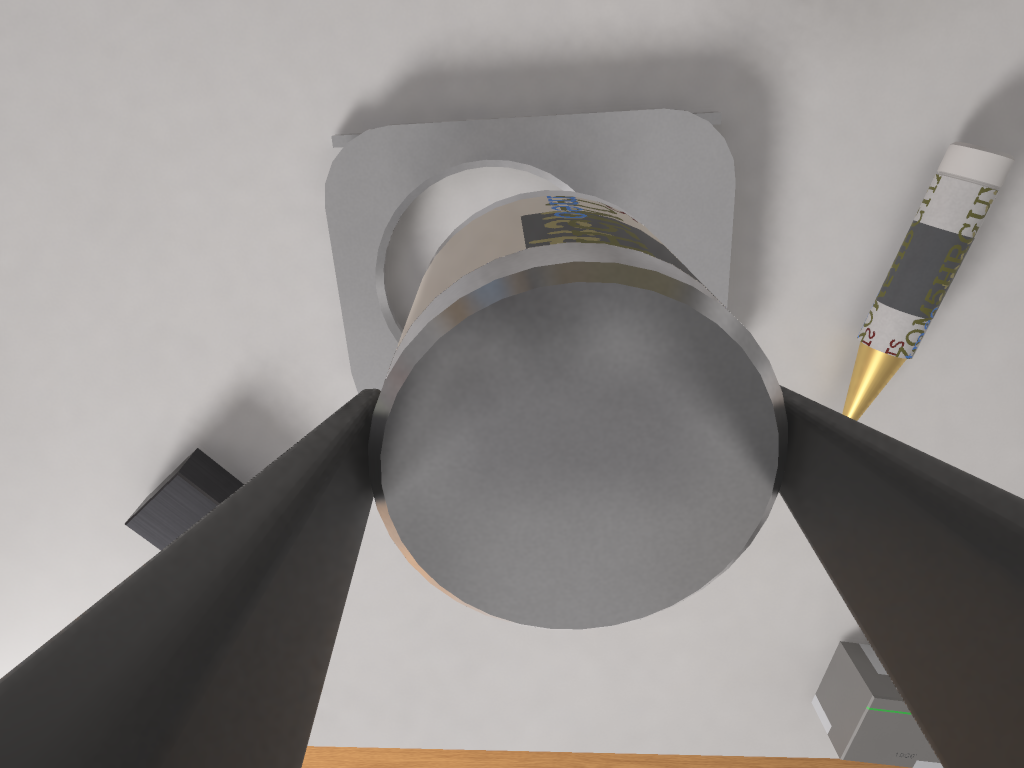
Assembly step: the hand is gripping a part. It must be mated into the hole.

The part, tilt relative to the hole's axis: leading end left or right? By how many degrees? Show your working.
Leading end at [548, 324]
50 mm back along its center line: [570, 431]
If it were straight, that would be at [570, 431]
The difference has a component of 0.0 px right
At about 6.6 px/mm, that's 0.0 / 6.6 = 0.0 mm
Its back end leans asin(0.0 / 50) = 0° that way
Answer: 0°
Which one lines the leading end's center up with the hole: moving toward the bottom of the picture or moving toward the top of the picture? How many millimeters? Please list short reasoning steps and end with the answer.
Leading end at [548, 324], hole at [494, 283]
Gap along the axis ≈ 50.4 mm
Pushed straight in, it lands at [536, 267]
Its miss has a component of 15.5 px toward the top of the picture
Scale that way ≈ 3.46 px/mm
Offset = 15.5 / 3.46 = 4.5 mm
Answer: down, 4.5 mm
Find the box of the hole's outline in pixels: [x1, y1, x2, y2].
[382, 168, 604, 384]
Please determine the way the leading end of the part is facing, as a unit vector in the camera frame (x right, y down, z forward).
[-0.02, -0.40, 0.92]
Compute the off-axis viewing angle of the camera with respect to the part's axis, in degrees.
19°
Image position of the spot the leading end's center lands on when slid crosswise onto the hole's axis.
[493, 344]
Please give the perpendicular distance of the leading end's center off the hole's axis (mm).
12.8 mm
